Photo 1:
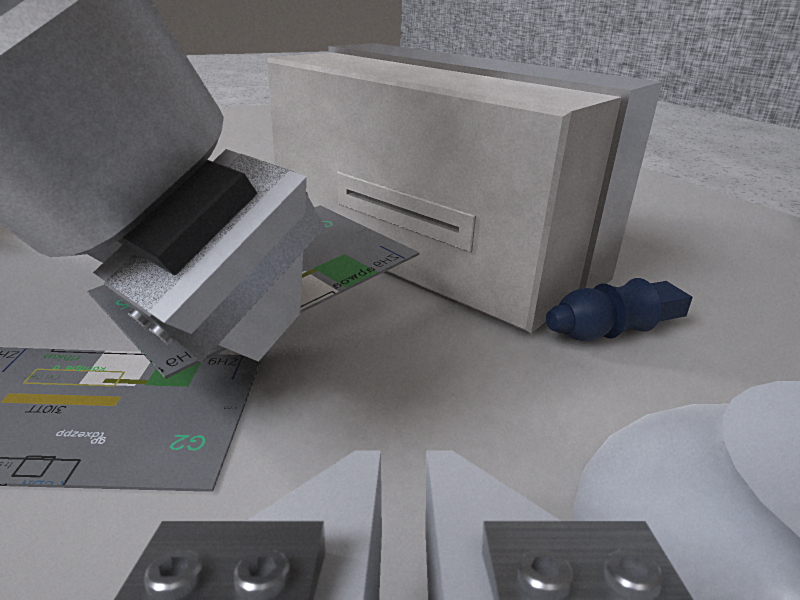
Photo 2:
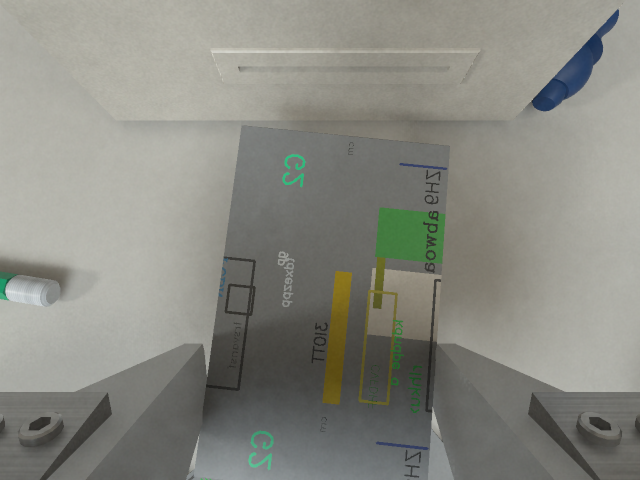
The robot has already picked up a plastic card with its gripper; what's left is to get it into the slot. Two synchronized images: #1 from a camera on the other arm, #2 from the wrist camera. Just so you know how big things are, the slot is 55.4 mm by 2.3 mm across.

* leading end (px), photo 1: (366, 227)
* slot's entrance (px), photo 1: (398, 209)
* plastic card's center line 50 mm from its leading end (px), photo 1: (240, 280)
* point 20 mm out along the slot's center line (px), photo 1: (361, 223)
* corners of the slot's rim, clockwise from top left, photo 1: (346, 189), (458, 227), (458, 233), (346, 194)
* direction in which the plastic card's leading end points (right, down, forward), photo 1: [0.73, -0.39, 0.57]
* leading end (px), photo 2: (345, 135)
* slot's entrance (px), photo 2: (343, 69)
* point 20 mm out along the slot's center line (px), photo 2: (344, 139)
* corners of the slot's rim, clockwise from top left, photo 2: (238, 66), (449, 66), (446, 72), (240, 72)
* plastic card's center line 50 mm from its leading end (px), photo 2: (325, 331)
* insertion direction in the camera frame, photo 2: [0.00, -0.98, 0.21]
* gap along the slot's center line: 17.9 mm
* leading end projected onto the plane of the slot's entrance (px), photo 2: (344, 74)
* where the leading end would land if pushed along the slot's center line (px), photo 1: (399, 215)
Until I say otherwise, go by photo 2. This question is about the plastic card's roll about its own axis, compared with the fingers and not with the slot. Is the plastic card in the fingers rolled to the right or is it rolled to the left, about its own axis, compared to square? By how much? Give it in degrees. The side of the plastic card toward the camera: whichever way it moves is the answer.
0°
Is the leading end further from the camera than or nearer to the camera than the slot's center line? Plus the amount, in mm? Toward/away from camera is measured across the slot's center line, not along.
further, 2.1 mm
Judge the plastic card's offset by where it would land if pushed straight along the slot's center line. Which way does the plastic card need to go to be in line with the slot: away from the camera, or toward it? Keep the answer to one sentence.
It needs to go toward the camera.
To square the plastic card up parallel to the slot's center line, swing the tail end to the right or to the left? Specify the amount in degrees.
right, 6°
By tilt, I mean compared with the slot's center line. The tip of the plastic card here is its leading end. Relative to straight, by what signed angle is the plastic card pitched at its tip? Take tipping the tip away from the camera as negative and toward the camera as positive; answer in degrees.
+5°
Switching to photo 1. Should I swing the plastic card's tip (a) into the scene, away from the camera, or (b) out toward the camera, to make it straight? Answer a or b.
a
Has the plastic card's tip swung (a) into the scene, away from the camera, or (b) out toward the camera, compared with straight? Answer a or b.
b
